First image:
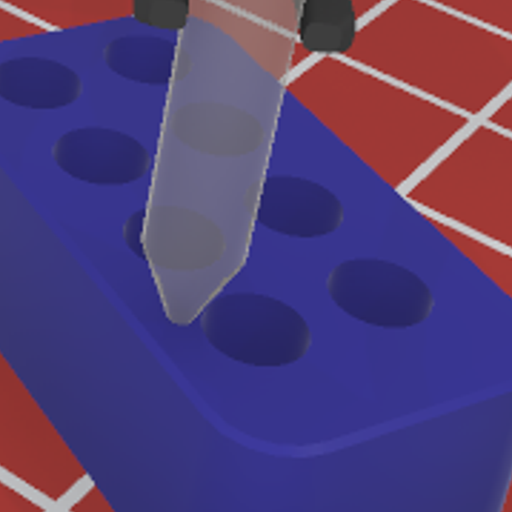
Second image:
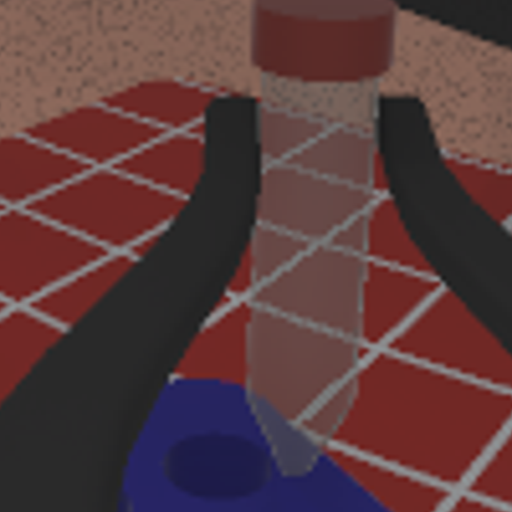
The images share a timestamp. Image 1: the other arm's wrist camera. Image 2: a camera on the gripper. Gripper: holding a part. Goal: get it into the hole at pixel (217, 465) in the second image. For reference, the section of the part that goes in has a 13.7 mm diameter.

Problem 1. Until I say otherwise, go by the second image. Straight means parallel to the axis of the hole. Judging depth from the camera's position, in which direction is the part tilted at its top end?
Away from the camera's position
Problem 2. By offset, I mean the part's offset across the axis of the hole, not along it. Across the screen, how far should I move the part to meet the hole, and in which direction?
10.1 mm to the left
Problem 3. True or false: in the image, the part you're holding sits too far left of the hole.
False
